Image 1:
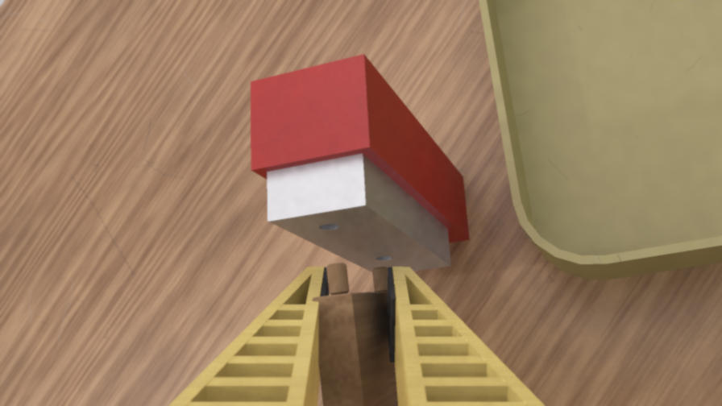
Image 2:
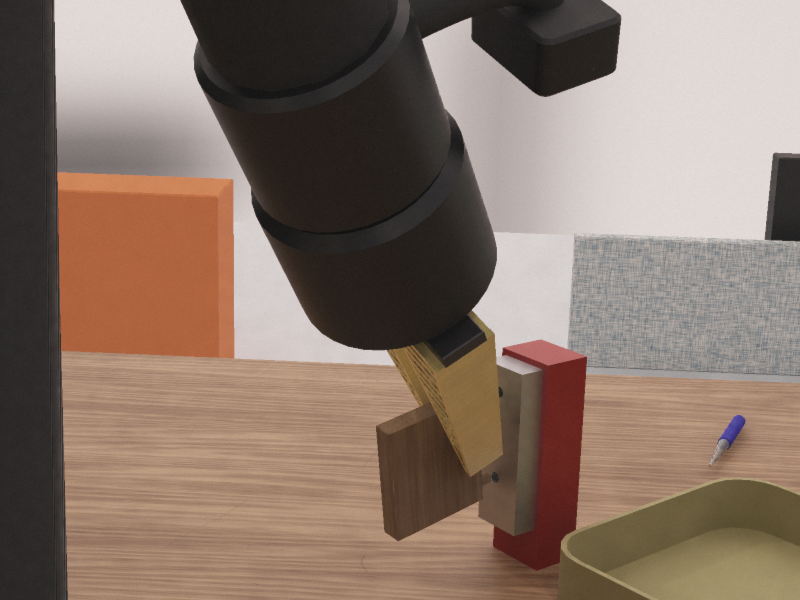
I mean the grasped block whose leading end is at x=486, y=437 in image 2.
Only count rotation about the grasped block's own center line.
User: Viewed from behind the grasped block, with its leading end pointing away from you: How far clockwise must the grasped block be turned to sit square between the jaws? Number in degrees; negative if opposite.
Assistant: 16.6
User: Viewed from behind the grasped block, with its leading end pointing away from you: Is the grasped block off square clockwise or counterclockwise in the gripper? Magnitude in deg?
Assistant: 16.6 deg counterclockwise
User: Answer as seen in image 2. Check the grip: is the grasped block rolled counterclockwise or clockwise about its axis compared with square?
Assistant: counterclockwise
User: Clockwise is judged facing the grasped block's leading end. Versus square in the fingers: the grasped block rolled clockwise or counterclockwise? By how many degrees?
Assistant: 16.6 deg clockwise
